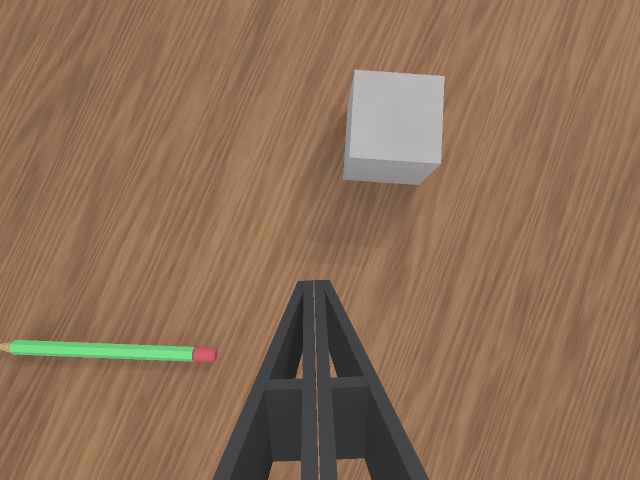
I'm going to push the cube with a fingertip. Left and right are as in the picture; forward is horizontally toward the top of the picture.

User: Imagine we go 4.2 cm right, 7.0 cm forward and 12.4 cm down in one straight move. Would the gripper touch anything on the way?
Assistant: Yes.
